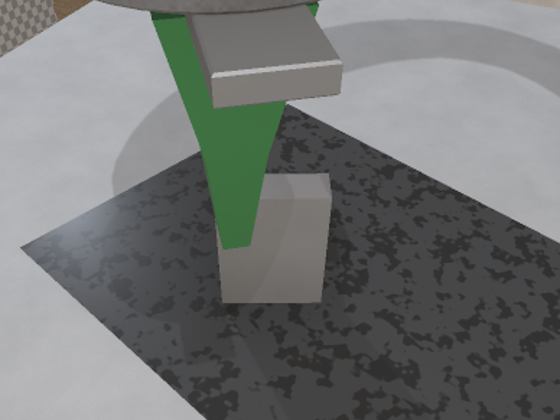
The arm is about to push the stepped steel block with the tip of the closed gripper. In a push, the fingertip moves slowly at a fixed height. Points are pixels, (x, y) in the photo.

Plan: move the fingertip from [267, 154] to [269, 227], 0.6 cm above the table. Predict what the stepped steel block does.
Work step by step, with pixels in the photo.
In the photo, it goes mostly down.
The center of mass is at [271, 237]. Projected to the push's height, it's at [270, 259].
The push's line passes through the center of mass.
Pushing down, through the center of mass, slides it with almost no turn.
Answer: It slides along with almost no turn.
